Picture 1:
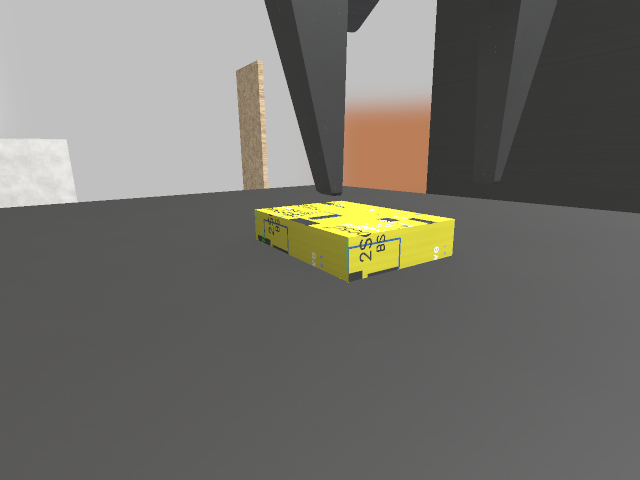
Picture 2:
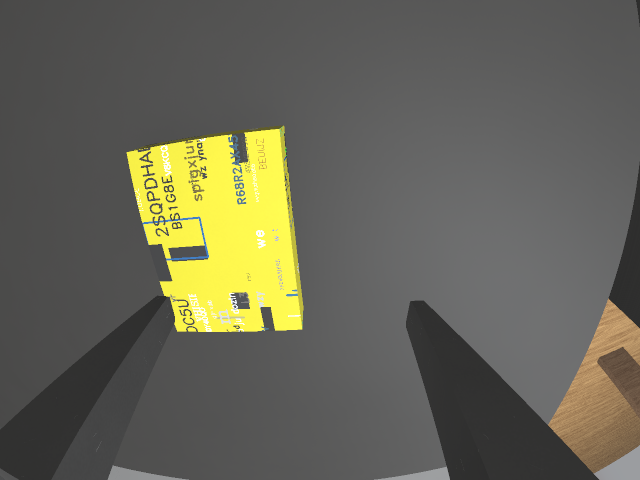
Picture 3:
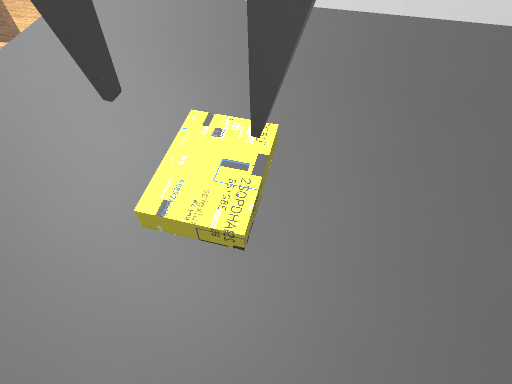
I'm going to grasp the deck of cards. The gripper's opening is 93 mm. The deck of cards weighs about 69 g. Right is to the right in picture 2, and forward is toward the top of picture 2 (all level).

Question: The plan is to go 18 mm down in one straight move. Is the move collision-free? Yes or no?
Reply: No
